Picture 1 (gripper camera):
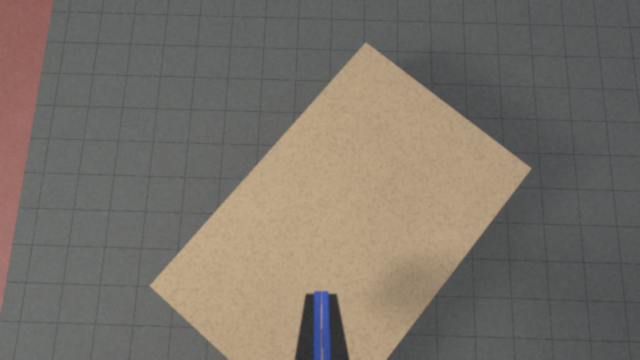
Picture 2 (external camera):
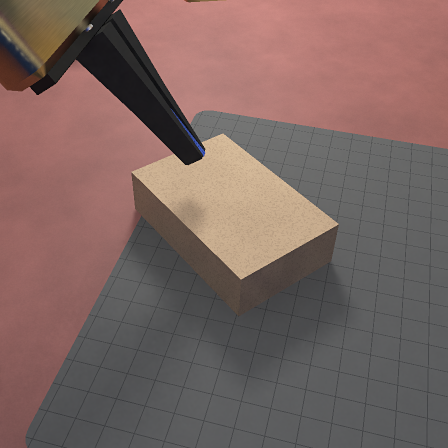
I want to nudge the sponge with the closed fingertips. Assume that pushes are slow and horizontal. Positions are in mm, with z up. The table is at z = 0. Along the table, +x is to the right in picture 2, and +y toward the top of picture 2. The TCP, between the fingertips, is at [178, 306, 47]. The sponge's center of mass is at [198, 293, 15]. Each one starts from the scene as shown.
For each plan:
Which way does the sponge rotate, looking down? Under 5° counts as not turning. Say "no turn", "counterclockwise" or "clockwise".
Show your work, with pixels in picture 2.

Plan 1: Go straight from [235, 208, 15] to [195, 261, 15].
Center of mass: [230, 216]
Path: [307, 336] to [224, 255]
Looking along the push, its line passes 22 mm left of the center of mass.
Pushing on the left turns it clockwise.
Answer: clockwise

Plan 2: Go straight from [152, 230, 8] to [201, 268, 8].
Center of mass: [230, 216]
Path: [140, 307] to [235, 256]
Looking along the push, its line passes 22 mm right of the center of mass.
Pushing on the right turns it counterclockwise.
Answer: counterclockwise

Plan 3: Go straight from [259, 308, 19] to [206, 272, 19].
Center of mass: [230, 216]
Path: [330, 196] to [245, 236]
Looking along the push, its line passes 22 mm left of the center of mass.
Pushing on the left turns it clockwise.
Answer: clockwise

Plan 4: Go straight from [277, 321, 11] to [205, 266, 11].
Center of mass: [230, 216]
Path: [355, 192] to [241, 254]
Looking along the push, its line passes 26 mm left of the center of mass.
Pushing on the left turns it clockwise.
Answer: clockwise

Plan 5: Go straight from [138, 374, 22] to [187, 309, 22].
Center of mass: [230, 216]
Path: [140, 125] to [211, 188]
Looking along the push, its line passes 1 mm left of the center of mass.
That leaves almost no lever to turn it.
Answer: no turn
